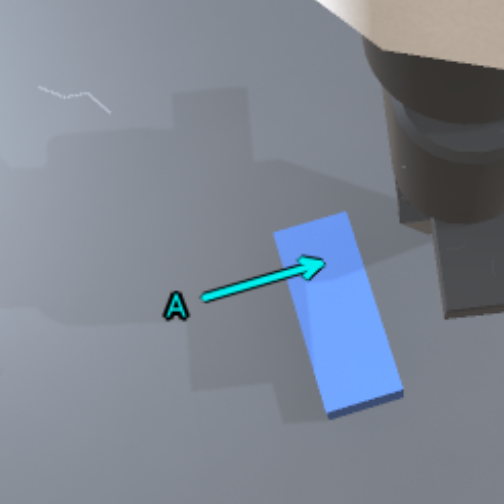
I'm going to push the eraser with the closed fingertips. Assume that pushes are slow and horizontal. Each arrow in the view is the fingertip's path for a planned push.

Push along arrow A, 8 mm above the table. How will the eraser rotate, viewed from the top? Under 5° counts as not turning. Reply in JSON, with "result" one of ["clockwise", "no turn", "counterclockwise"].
{"result": "clockwise"}
